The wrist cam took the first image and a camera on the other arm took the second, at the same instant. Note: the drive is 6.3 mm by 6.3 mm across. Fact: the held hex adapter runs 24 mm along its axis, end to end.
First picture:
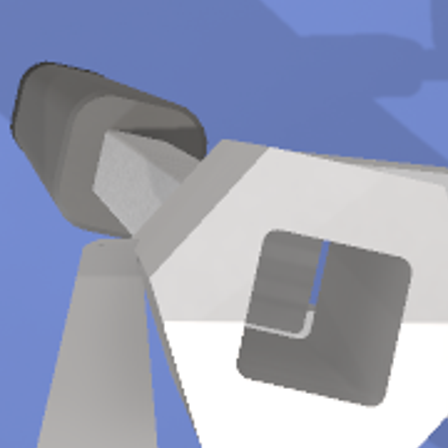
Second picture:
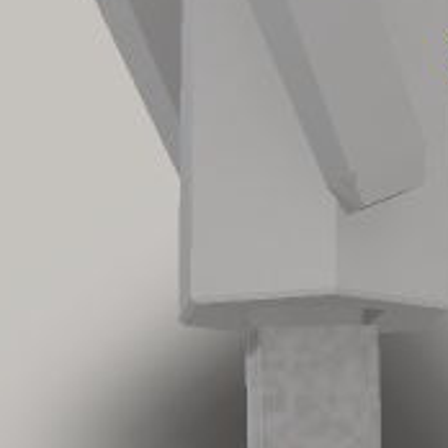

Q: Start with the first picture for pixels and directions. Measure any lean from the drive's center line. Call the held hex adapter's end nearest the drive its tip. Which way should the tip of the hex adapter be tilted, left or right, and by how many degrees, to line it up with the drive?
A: Left, 3.8 degrees
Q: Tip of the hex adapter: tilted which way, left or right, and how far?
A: 3.8° to the right
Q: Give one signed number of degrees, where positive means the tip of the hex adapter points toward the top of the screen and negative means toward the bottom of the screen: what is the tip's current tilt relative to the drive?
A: -3.0
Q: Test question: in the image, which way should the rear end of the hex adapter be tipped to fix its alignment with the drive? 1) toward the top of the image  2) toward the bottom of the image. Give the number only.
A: 2
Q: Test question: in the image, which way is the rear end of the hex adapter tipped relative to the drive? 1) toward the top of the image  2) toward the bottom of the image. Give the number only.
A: 1
